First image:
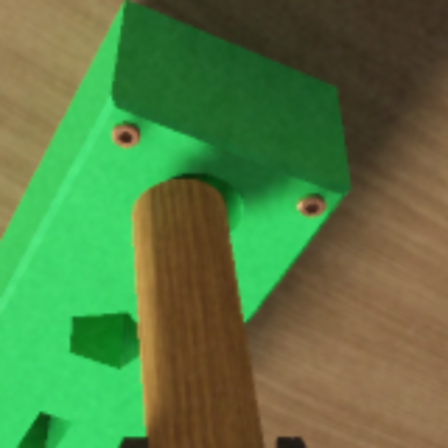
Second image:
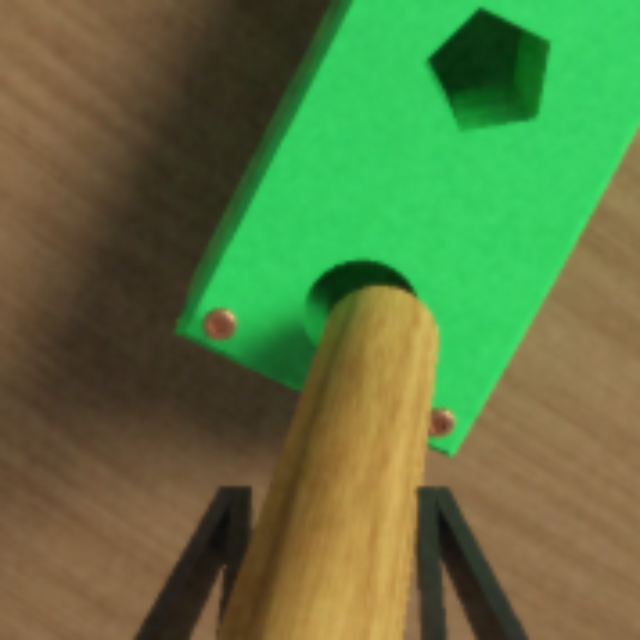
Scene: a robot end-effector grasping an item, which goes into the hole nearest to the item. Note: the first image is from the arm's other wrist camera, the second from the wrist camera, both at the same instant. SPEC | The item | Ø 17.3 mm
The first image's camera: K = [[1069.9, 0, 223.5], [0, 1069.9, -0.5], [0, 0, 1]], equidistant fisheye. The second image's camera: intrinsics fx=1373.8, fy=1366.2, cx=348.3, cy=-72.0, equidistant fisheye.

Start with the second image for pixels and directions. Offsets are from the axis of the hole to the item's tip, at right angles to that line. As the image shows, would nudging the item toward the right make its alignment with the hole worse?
Yes

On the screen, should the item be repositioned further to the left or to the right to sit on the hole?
It should be repositioned further to the left.

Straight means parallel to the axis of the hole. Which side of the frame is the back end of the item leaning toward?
Left

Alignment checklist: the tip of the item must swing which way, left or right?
left

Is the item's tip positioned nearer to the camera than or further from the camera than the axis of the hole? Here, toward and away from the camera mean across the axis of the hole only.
Further
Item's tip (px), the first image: (179, 214)
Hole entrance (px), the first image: (195, 209)
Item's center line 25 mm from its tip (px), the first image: (190, 314)
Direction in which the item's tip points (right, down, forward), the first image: [-0.10, -0.51, 0.86]
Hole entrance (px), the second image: (361, 314)
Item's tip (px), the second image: (380, 339)
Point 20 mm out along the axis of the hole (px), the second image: (363, 363)
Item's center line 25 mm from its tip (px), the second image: (365, 406)
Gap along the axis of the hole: 4 mm
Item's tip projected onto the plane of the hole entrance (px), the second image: (380, 329)
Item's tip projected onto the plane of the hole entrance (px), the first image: (180, 199)
